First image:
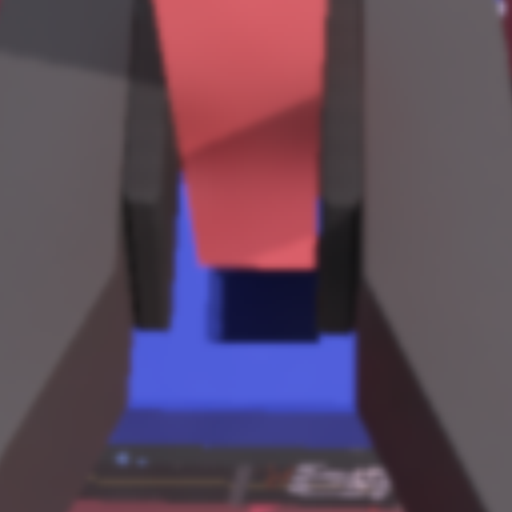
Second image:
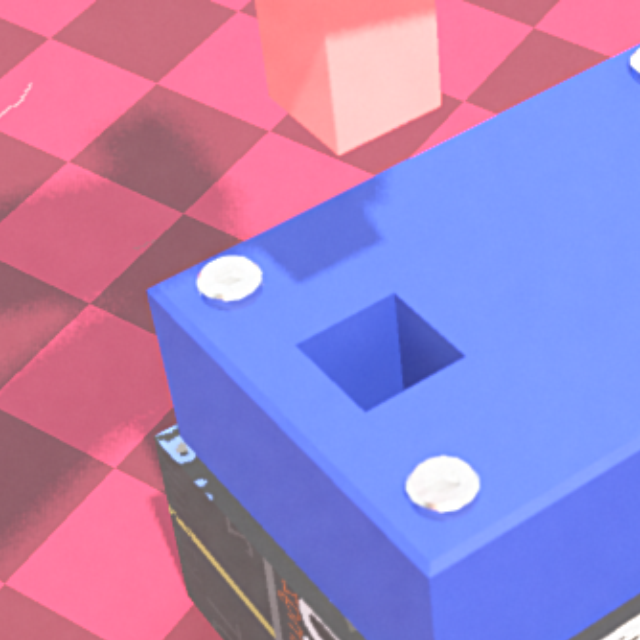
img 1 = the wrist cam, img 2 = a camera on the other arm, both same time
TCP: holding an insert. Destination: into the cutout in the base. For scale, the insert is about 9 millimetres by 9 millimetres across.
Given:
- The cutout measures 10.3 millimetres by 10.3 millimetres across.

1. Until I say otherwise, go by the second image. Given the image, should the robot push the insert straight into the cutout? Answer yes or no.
Yes. It's lined up and straight, so guide it straight in.

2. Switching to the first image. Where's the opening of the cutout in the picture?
[264, 287]

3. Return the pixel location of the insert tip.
[257, 212]

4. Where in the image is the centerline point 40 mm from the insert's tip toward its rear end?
[248, 33]

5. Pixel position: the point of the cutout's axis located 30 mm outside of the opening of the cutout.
[257, 194]

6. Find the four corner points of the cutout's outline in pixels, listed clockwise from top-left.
[209, 231], [321, 233], [320, 345], [205, 342]

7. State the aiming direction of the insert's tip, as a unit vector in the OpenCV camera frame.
[0.01, 0.33, 0.94]

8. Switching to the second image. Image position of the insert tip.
[354, 103]

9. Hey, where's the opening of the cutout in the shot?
[380, 350]

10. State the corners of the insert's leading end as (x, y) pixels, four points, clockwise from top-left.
[269, 98], [369, 52], [441, 107], [338, 157]

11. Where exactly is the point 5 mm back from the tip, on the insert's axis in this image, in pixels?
[348, 44]

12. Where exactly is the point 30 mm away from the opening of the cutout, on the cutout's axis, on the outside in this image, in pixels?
[347, 41]

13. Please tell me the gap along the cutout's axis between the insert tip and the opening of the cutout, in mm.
24.7 mm

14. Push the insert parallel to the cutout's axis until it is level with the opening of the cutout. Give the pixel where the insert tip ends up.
[380, 349]

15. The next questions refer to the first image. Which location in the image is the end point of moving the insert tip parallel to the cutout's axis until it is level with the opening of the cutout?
[263, 286]
